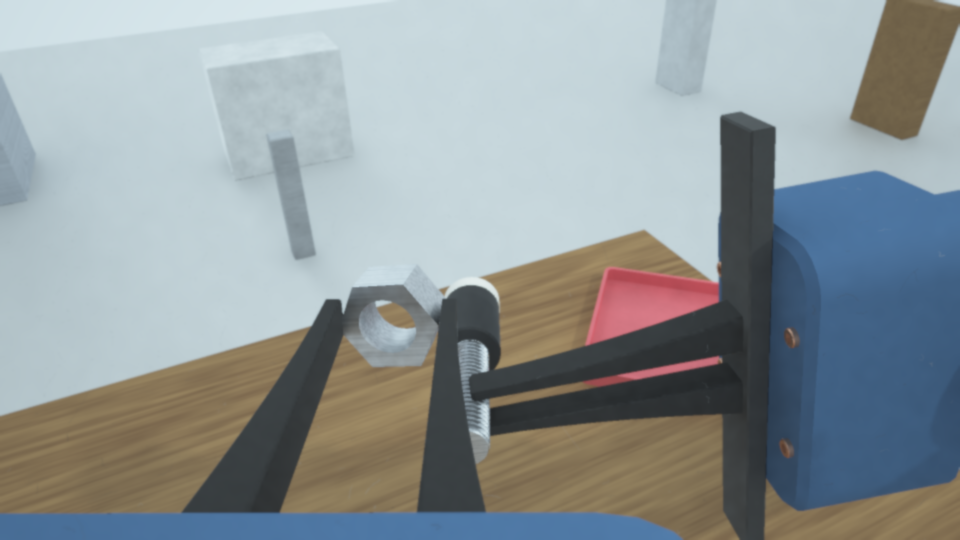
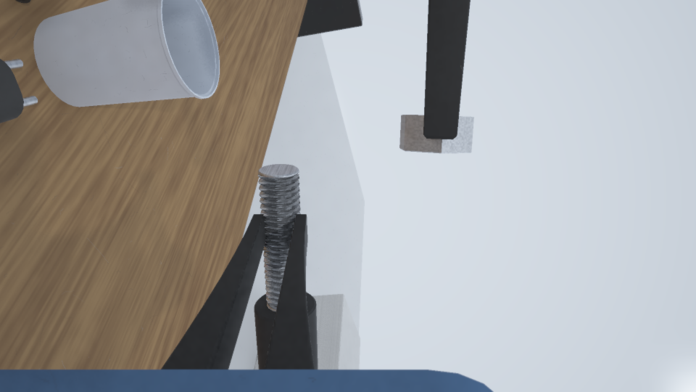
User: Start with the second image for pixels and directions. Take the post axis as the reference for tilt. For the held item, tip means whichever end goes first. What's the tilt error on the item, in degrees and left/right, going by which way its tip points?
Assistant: 2° left
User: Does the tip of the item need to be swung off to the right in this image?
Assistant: Yes.
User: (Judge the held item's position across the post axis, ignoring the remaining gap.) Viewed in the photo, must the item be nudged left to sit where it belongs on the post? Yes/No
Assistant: Yes
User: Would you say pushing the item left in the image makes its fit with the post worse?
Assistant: No
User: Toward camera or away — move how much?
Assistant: 7.8 mm toward the camera.
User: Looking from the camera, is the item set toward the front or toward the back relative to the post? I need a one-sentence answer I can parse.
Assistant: It is set toward the back.
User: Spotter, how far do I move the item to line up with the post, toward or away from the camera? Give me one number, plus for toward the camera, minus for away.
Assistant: +7.8 mm
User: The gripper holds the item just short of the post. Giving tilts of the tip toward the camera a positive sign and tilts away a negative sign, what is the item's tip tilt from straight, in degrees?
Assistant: +11°
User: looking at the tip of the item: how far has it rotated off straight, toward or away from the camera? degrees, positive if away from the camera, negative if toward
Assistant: -11°
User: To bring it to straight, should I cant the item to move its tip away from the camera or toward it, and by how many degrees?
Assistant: Tip away from the camera, 11°
